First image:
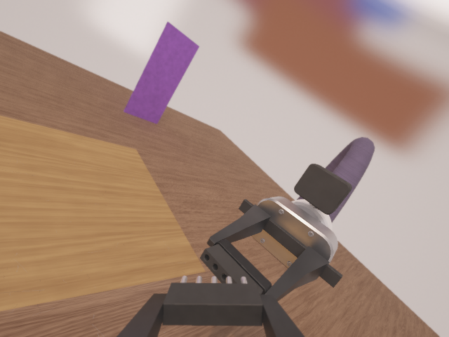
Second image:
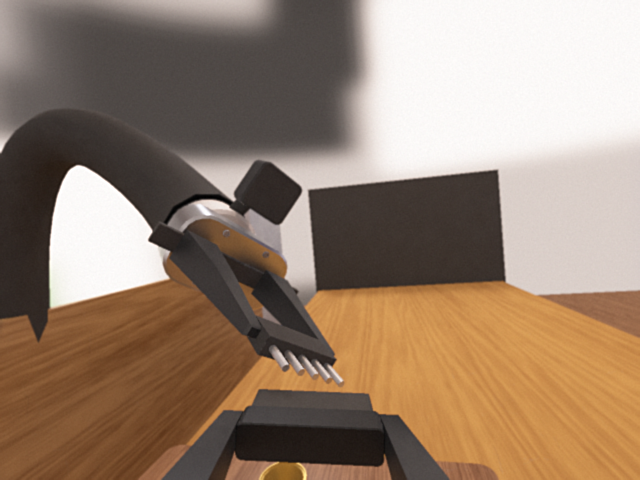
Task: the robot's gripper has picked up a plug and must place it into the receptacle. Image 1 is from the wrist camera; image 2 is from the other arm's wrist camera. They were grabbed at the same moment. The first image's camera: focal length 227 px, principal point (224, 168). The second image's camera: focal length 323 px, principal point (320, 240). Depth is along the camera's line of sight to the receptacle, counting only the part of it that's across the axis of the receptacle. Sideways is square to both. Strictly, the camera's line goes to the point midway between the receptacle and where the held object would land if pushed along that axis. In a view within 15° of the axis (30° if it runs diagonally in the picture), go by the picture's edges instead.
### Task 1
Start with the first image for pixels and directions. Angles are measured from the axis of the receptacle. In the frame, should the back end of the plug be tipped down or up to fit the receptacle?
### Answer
up
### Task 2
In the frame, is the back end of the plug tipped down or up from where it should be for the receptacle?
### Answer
down
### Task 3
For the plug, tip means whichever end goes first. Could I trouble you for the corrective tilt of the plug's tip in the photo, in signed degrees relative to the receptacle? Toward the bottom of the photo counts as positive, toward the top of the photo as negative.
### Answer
+23°
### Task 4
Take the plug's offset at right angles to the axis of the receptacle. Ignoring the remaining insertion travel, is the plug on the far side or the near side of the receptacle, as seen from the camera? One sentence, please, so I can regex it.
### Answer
It is on the near side.
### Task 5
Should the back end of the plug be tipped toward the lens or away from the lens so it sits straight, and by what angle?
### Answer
Away from the lens, 29°
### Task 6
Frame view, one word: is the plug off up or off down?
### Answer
up
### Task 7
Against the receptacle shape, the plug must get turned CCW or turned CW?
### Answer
CW
